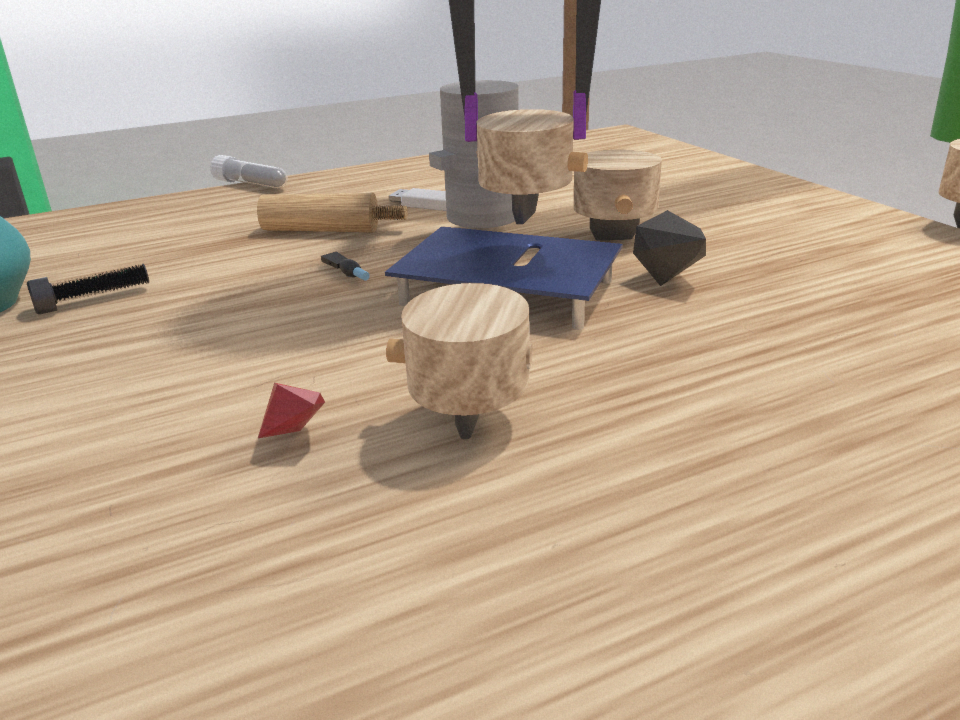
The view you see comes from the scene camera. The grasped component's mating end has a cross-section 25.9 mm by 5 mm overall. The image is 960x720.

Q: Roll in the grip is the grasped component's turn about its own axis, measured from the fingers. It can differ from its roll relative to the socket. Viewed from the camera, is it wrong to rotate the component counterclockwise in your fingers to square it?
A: No
